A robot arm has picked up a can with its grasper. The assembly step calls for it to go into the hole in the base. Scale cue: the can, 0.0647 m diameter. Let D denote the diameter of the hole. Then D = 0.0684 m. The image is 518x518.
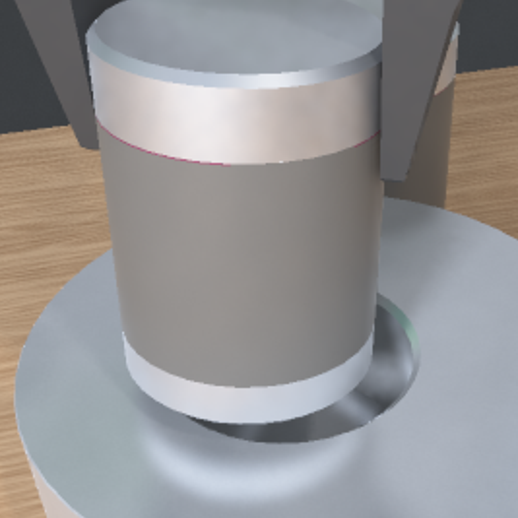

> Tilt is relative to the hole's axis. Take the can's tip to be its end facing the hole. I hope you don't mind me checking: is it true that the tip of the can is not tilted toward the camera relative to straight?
No

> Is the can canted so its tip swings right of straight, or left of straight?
Left

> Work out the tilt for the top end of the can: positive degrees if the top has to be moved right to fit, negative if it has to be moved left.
-3.0°

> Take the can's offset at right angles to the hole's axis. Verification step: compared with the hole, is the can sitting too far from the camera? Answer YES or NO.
NO

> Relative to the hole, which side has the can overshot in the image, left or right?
Left

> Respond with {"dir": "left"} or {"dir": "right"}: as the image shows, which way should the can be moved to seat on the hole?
{"dir": "right"}
